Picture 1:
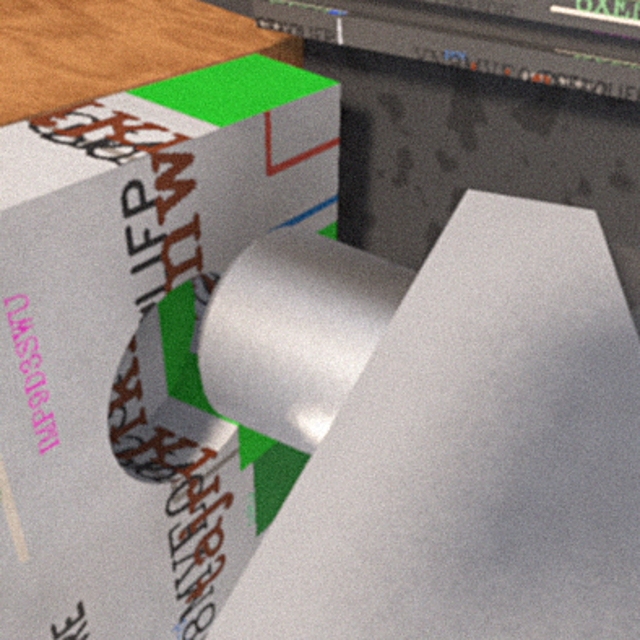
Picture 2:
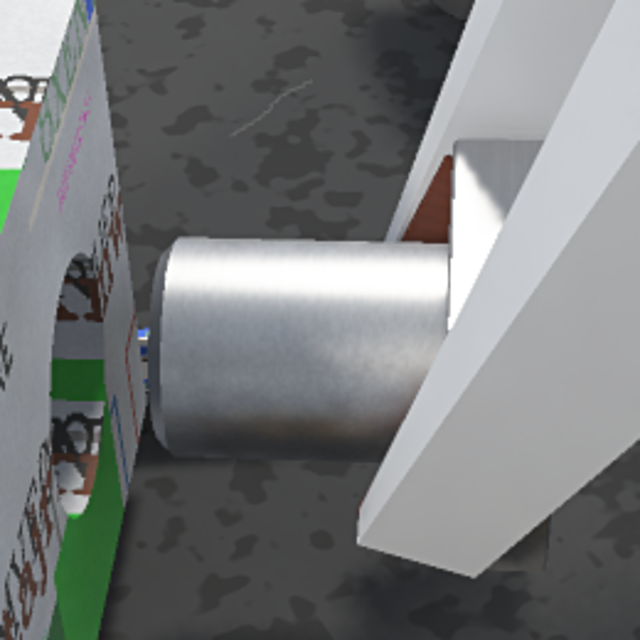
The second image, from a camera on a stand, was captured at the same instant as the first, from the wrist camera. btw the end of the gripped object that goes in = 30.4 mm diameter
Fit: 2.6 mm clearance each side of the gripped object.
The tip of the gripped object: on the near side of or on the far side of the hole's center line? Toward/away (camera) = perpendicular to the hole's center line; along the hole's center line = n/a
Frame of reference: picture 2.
far side
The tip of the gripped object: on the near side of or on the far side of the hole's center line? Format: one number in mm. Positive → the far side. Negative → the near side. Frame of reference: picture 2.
12.0
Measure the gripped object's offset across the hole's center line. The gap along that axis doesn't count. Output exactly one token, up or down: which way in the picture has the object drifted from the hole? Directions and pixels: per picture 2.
up
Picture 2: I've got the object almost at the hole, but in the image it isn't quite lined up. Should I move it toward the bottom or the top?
bottom
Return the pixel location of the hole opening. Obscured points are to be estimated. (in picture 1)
(195, 379)
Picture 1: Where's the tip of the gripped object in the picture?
(259, 320)
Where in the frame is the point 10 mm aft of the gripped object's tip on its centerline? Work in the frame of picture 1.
(316, 344)
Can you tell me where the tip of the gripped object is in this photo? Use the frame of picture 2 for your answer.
(163, 346)
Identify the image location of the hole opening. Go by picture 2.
(79, 385)
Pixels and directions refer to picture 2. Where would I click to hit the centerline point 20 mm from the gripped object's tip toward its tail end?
(306, 350)
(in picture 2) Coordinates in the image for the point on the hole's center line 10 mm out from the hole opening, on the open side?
(153, 388)
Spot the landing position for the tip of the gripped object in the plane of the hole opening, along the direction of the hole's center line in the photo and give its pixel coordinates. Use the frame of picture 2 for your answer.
(98, 344)
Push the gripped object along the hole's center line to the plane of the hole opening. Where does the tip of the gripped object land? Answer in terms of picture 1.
(207, 299)
